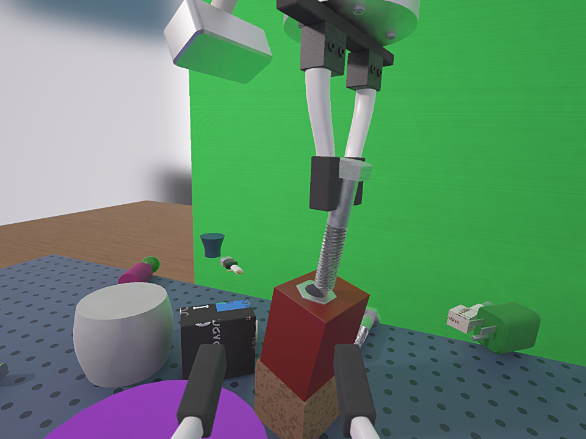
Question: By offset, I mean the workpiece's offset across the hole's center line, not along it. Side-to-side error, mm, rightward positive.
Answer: 3 mm
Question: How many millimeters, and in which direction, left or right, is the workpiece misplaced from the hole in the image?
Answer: 3 mm, right
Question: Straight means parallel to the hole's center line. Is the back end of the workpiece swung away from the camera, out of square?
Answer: Yes
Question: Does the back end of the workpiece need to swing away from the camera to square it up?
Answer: No
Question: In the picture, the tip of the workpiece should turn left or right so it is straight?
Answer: left
